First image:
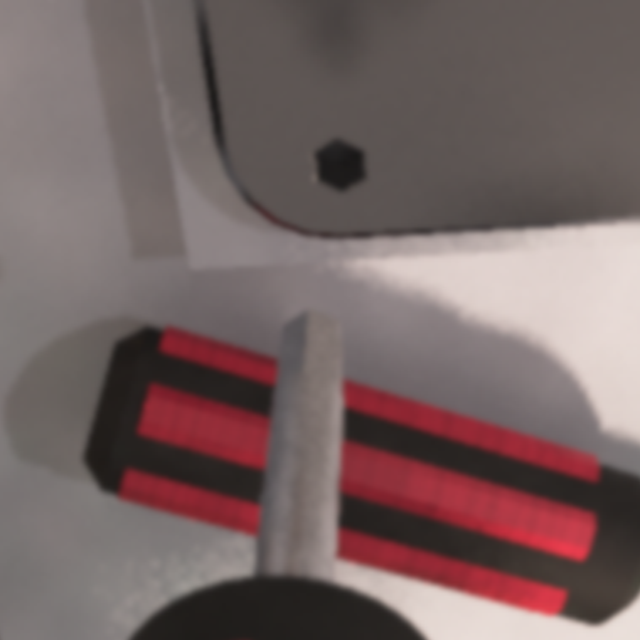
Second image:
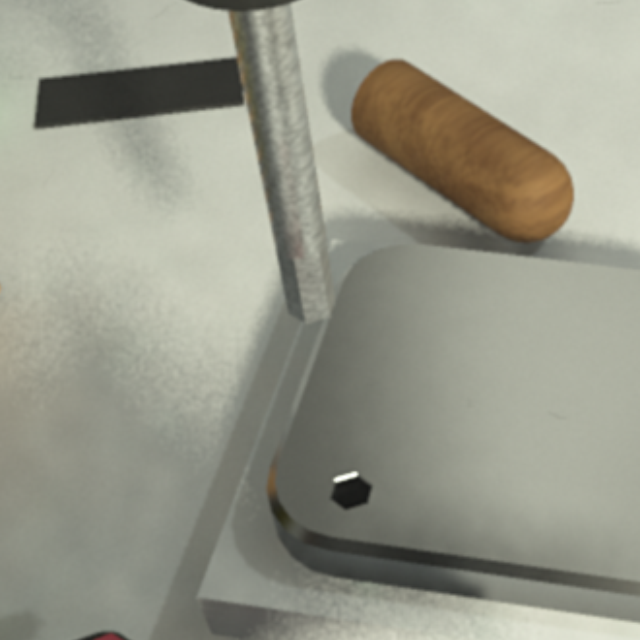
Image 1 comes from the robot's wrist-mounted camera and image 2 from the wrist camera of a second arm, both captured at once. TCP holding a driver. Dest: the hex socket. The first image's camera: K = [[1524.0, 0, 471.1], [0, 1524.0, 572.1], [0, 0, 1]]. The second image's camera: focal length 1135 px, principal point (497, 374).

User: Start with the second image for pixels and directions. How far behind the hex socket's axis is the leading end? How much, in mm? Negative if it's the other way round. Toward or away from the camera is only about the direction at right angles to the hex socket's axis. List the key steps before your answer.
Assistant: The second image: leading end at (312, 308), hex socket at (351, 491)
The first image: leading end at (313, 335), hex socket at (339, 166)
Let g be the gap along the axis, d the offset away from the second image's camera, and s the offset to the right in the second image
s ≈ -0.9 mm
In the second image it looks 20.4 mm out along the axis: 0.57 g + 0.82 d = 20.4
In the first image it looks 13.5 mm out along the axis: 0.4 g - 0.78 d - 0.47 s = 13.5
Solving: g = 34.5 mm, d = 0.9 mm
Final answer: 0.9
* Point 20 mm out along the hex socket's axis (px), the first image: (333, 259)
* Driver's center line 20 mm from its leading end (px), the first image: (302, 475)
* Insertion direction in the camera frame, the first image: [-0.04, -0.62, 0.78]
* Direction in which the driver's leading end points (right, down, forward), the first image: [-0.04, -0.62, 0.78]
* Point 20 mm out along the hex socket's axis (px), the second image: (335, 395)
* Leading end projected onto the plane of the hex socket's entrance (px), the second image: (343, 487)
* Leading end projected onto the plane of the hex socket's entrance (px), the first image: (327, 162)
